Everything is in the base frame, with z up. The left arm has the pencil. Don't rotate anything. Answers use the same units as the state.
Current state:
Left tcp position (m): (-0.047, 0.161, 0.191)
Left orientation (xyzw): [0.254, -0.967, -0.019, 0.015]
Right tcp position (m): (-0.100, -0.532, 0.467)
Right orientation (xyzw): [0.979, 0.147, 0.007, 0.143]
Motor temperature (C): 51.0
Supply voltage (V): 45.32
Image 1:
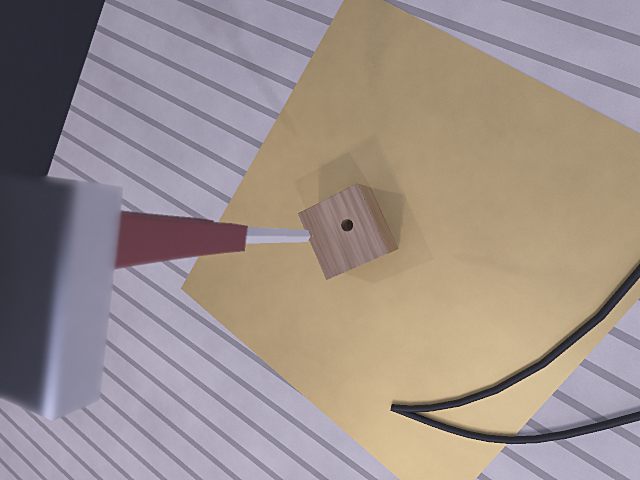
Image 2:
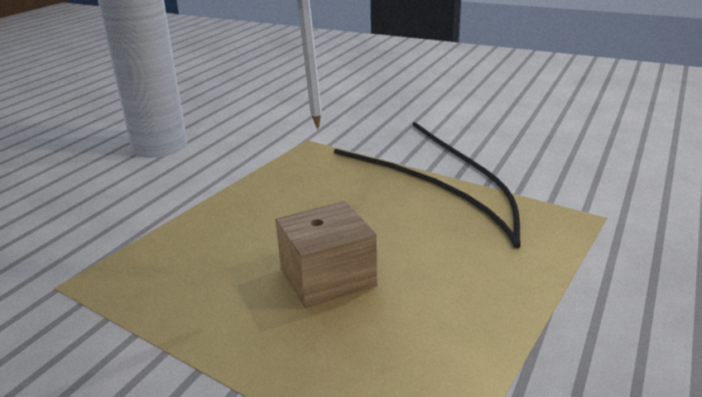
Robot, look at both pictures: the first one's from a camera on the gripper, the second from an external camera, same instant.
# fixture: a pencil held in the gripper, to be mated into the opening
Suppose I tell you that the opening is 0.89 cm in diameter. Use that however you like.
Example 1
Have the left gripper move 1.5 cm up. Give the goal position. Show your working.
Now at (-0.047, 0.161, 0.191)
Move by (0.000, 0.000, 0.015)
x: -0.047 + 0.000 = -0.047
y: 0.161 + 0.000 = 0.161
z: 0.191 + 0.015 = 0.206
Final answer: (-0.047, 0.161, 0.206)
